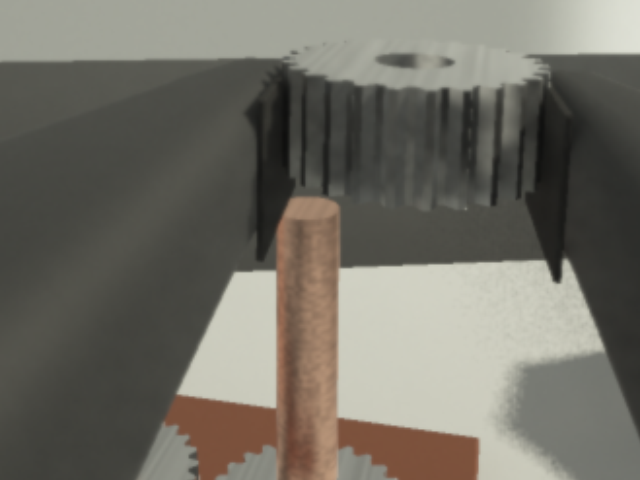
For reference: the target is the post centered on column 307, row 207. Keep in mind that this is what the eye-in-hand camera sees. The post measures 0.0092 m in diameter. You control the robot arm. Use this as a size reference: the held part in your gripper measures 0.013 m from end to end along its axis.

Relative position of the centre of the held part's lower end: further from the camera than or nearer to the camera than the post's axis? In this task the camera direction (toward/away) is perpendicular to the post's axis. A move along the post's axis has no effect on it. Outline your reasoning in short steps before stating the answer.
Leading end at (410, 163), post at (307, 207)
Gap along the axis ≈ 12.6 mm
Pushed straight on, it lands at (407, 263)
Its miss has a component of 52.5 px nearer to the camera
Scale that way ≈ 2.94 px/mm
Offset = 52.5 / 2.94 = 17.9 mm
=> nearer
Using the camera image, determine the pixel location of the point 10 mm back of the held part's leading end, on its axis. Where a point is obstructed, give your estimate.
(413, 81)
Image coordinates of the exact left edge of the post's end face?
(275, 207)
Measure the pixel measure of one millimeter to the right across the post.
7.0
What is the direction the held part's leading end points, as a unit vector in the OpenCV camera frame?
[-0.02, 0.99, 0.16]
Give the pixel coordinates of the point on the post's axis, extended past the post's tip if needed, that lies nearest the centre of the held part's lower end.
(308, 122)
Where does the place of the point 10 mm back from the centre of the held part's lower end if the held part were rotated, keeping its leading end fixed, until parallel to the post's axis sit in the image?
(412, 81)
